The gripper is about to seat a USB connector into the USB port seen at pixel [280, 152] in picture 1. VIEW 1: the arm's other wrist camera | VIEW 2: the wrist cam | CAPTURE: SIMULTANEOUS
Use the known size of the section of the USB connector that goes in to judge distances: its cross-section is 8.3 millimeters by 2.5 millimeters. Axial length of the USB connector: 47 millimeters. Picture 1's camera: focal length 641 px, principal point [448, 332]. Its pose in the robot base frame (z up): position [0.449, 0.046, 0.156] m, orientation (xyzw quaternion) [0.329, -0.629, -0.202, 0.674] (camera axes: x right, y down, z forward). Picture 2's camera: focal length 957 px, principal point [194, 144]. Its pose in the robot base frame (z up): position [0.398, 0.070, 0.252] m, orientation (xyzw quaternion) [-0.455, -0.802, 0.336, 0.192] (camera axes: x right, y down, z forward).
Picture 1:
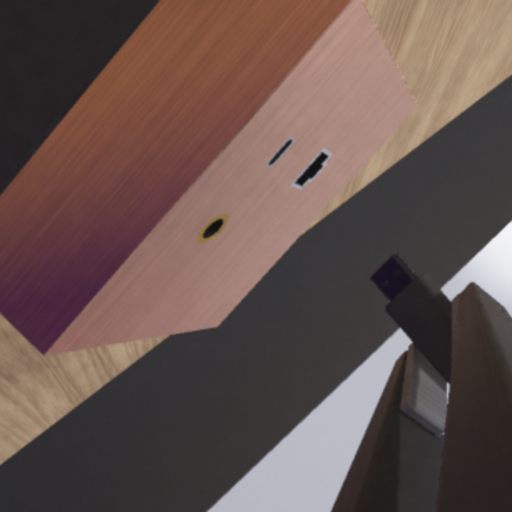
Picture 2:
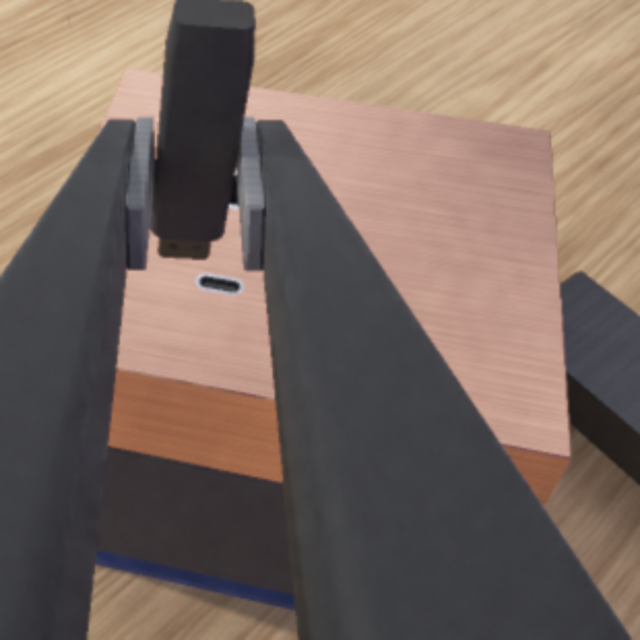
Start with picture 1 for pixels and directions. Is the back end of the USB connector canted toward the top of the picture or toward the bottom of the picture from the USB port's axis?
down
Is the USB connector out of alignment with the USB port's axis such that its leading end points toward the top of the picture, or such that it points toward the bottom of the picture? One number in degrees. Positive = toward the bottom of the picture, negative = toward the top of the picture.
-5
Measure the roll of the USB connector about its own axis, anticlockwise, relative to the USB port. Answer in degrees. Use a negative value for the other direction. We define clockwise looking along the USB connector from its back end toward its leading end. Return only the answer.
+12
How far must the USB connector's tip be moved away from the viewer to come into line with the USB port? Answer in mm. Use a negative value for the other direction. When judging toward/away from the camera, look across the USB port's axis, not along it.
+27.4
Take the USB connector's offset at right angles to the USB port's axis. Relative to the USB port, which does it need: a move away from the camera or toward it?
away
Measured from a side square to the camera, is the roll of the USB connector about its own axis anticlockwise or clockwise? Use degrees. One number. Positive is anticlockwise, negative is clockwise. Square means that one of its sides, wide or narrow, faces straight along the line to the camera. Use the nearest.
+20
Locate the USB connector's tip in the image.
[382, 264]
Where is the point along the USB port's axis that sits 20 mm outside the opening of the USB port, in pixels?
[336, 207]
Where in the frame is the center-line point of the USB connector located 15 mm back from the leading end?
[429, 319]
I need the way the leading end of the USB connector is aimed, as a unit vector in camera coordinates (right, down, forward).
[-0.65, -0.76, 0.00]
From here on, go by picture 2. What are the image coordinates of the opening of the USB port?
[219, 284]
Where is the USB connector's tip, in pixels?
[183, 253]
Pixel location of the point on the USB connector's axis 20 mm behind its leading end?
[194, 166]
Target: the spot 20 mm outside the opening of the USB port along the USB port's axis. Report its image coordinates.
[221, 220]
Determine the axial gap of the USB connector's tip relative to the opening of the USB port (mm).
42.7
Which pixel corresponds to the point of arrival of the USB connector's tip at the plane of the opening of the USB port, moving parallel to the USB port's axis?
[184, 398]
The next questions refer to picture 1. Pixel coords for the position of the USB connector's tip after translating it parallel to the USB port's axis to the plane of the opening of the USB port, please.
[237, 123]
